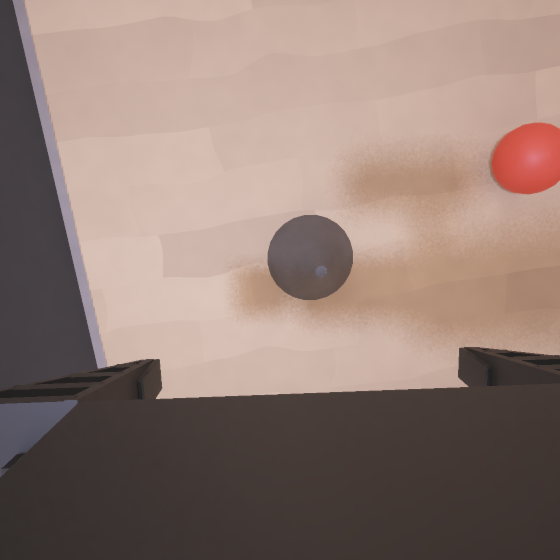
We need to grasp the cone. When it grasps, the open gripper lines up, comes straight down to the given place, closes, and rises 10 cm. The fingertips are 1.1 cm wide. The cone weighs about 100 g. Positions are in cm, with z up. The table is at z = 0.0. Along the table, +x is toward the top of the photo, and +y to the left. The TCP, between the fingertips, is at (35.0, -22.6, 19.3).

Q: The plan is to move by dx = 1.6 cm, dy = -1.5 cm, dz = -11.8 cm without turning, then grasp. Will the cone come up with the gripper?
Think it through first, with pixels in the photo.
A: Open fingertips: (236, 275) and (398, 269)
Their height above the table: 7.5 cm
Way in: clear.
The fingers overlap it by 0.4 cm from their tips.
Width at the pads: 0.9 cm
Once gripped, the pads press on it about 20° from head-on.
Weight: about 100 g
Center of mass: (312, 261), 0.0 cm horizontally from the middle of where it's gripped
The pads can hold that.
Answer: Yes.

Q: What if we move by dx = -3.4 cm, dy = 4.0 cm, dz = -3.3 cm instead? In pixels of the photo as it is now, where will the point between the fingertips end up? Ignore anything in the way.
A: (212, 414)

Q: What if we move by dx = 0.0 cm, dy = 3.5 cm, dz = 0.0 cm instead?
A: (209, 368)
